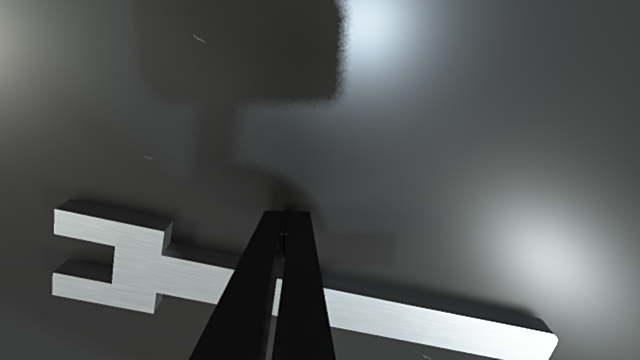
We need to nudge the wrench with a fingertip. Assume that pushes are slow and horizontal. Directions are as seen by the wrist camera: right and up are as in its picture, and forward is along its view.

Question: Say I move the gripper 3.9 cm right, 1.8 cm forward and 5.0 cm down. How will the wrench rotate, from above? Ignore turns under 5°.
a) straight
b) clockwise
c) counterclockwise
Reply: b

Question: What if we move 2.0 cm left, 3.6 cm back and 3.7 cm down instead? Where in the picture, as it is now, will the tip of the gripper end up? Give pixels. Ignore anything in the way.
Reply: [219, 345]
